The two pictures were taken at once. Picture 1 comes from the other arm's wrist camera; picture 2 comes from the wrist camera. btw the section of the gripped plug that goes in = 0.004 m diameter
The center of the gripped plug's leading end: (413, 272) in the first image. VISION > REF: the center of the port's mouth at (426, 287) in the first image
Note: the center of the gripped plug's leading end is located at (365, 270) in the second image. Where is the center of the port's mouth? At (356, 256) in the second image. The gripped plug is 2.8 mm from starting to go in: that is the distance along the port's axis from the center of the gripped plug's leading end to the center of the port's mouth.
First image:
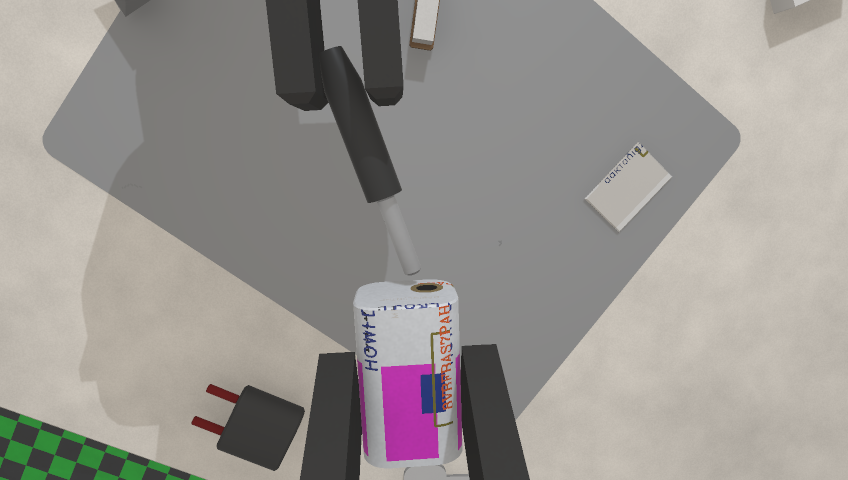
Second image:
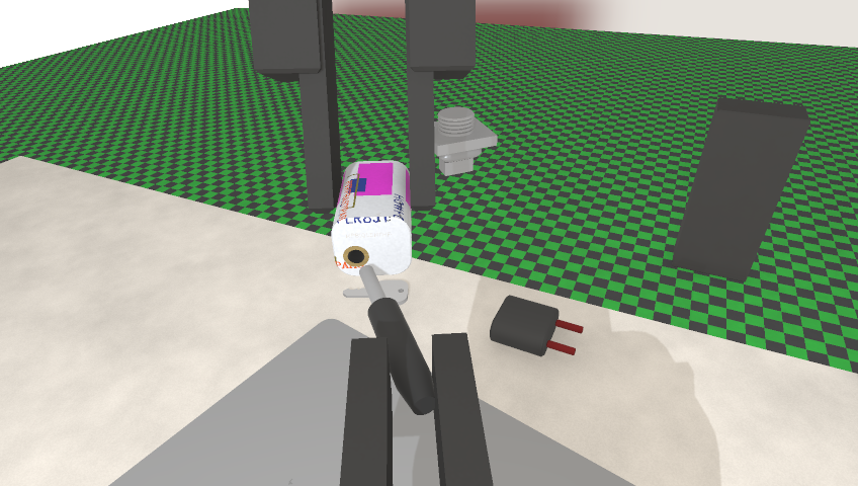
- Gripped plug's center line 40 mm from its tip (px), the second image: (411, 374)
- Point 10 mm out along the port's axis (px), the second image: (353, 279)
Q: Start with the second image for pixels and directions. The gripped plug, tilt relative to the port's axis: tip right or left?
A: Left
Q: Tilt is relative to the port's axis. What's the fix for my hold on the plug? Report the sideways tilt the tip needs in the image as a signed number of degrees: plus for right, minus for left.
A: 17°
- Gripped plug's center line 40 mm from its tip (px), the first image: (346, 94)
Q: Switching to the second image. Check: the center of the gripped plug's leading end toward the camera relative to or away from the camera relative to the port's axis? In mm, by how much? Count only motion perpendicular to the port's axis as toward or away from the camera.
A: Away, 2.1 mm
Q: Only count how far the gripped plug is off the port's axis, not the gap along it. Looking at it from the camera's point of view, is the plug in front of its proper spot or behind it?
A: behind
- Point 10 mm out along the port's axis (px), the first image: (424, 242)
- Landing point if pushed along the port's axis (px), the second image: (366, 263)
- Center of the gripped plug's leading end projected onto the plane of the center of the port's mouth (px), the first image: (414, 285)
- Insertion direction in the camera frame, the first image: [0.04, 0.98, 0.19]
